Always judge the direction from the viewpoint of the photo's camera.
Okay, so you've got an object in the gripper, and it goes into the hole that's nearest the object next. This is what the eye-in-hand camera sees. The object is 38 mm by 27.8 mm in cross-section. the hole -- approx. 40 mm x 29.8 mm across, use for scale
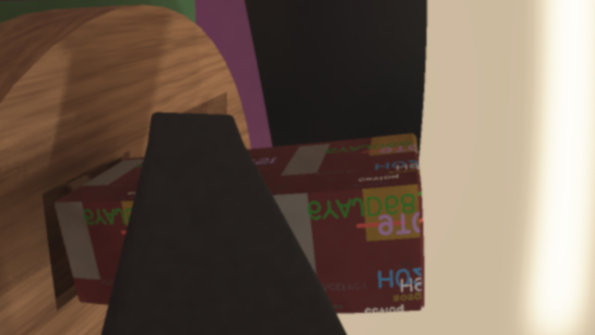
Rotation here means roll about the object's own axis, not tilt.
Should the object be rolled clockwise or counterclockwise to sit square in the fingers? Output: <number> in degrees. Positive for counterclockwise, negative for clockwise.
6

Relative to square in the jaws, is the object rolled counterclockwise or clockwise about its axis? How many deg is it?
6 degrees clockwise
